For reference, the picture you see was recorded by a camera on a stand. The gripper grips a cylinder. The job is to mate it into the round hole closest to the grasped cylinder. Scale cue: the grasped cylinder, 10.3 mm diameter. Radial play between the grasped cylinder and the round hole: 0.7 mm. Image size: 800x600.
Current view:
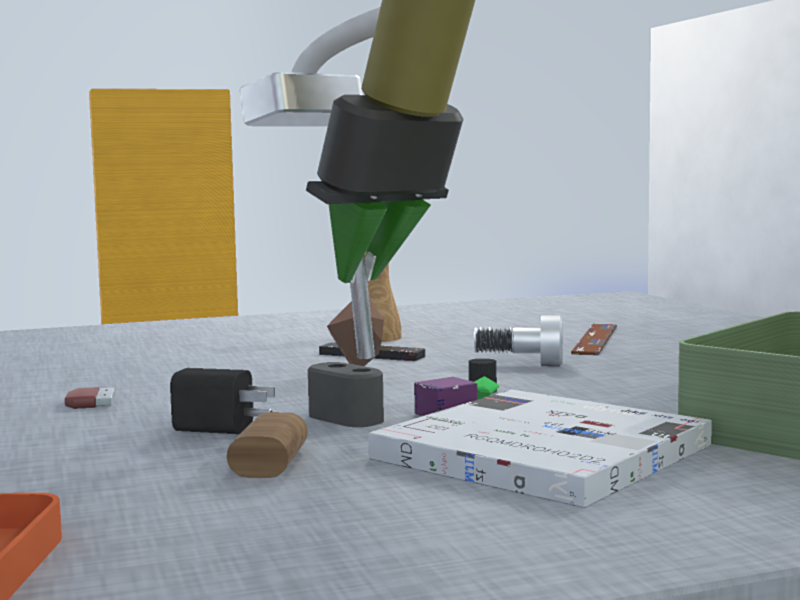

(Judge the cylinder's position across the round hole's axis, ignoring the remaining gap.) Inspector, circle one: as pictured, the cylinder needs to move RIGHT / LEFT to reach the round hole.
Left

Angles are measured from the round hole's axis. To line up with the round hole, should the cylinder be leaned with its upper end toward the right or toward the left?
Its upper end should be leaned toward the right.

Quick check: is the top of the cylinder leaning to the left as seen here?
Yes.
